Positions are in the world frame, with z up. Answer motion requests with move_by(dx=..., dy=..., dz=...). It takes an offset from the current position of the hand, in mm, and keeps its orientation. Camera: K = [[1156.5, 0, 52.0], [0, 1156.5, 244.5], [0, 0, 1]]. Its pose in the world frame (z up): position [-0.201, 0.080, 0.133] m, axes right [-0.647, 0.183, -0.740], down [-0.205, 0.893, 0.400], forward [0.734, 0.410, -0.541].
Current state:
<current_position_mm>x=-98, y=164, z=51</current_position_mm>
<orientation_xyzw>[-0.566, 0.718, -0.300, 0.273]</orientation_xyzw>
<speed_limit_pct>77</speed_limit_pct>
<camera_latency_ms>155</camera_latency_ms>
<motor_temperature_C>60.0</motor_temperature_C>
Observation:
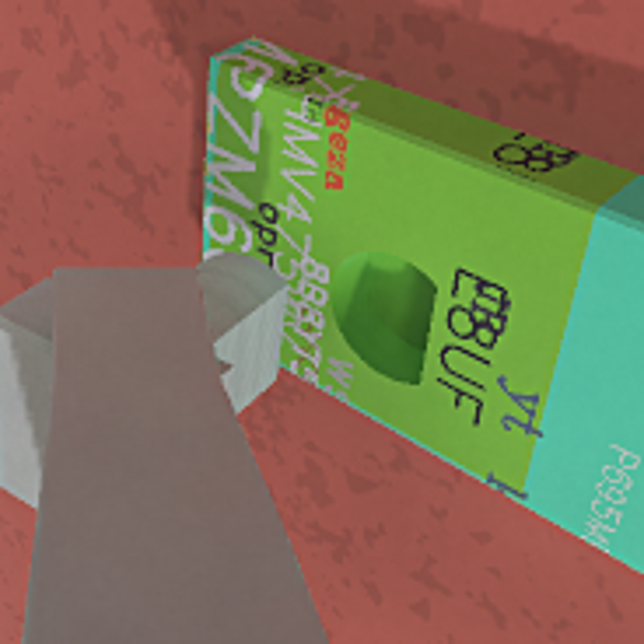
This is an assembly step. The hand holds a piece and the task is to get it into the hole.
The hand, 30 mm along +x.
move_by(dx=30, dy=0, dz=0)
